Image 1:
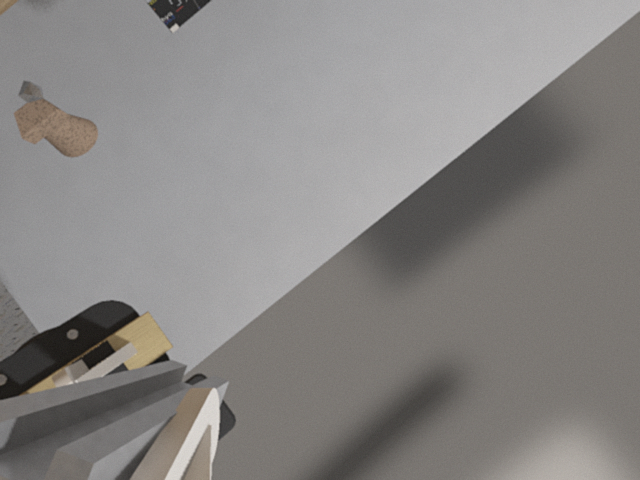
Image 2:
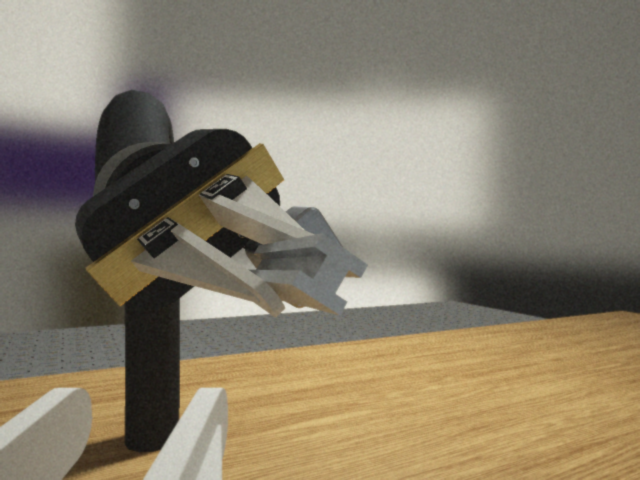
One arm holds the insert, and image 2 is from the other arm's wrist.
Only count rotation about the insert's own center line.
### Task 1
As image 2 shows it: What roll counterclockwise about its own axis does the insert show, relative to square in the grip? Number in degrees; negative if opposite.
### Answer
19

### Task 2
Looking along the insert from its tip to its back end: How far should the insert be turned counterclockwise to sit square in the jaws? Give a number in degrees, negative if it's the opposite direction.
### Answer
-19

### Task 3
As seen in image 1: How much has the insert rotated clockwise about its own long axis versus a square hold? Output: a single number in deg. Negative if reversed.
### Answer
19

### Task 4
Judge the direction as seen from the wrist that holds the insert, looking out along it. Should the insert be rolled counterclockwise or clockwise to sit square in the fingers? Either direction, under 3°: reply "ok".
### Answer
counterclockwise
